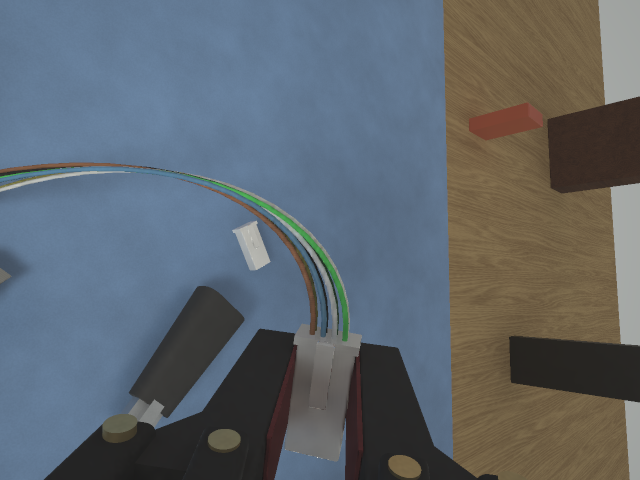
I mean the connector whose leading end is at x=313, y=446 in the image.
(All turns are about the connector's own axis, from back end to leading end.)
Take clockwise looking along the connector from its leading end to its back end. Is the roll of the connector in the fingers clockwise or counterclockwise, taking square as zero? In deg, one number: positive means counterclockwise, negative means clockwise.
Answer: 6
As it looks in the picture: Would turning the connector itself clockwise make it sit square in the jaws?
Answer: no
